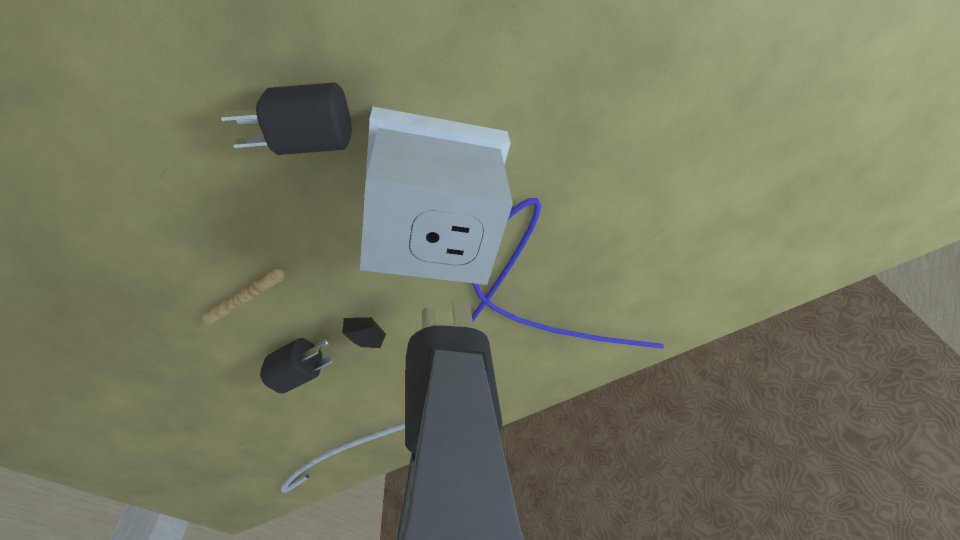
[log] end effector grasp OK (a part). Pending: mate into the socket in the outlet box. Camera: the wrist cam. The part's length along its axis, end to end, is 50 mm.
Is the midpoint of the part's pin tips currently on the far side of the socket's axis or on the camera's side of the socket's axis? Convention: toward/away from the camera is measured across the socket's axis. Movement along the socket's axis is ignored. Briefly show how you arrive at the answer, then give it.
Tip at (443, 312), socket at (446, 239)
Gap along the axis ≈ 41.8 mm
Pushed straight in, it lands at (443, 242)
Its miss has a component of 2.6 px away from the camera
Scale that way ≈ 1.81 px/mm
Offset = 2.6 / 1.81 = 1.4 mm
Answer: Far side
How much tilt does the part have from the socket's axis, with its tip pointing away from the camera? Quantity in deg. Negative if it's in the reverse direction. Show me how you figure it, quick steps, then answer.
Tip at (443, 312)
10 mm back along its center line: (445, 332)
If it were straight, that would be at (444, 332)
The difference has a component of 0.2 px away from the camera
At about 1.86 px/mm, that's 0.2 / 1.86 = 0.1 mm
Its tail end leans asin(0.1 / 10) = 1° that way, so its tip points towards the camera
Answer: -1
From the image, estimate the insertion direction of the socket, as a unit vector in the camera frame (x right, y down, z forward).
[-0.07, -0.67, 0.74]
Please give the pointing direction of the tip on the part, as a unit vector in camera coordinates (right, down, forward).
[-0.11, -0.67, 0.73]
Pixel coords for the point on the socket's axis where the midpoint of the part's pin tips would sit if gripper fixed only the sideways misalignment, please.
(447, 309)
